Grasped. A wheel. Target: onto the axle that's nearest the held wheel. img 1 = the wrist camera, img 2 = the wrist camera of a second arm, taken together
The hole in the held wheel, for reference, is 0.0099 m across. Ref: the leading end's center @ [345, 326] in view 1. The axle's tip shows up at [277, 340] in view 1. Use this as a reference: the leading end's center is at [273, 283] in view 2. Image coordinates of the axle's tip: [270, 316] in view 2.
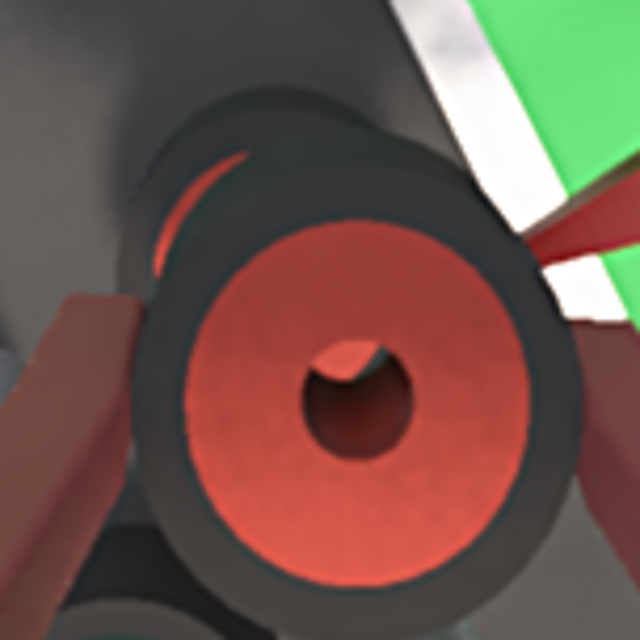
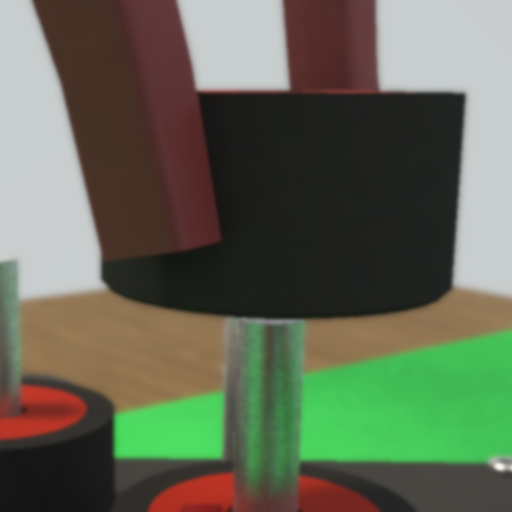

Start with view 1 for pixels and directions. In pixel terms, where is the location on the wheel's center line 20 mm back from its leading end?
[357, 395]
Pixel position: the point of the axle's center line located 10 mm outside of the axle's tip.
[278, 372]
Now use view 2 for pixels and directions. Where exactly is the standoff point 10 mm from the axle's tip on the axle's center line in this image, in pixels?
[273, 234]
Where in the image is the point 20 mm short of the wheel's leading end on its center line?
[278, 102]
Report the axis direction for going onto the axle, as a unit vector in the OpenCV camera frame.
[0.00, 0.97, 0.23]
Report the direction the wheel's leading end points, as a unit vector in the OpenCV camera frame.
[0.00, 0.97, 0.23]
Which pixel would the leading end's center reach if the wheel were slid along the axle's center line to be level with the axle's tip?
[271, 330]
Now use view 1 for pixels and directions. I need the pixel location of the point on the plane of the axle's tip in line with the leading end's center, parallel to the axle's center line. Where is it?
[342, 310]
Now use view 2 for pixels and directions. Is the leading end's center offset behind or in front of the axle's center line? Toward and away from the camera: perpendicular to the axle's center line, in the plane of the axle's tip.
in front
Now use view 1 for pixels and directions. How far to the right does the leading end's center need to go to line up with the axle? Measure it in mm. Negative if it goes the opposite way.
-7.0
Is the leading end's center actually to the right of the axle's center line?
yes
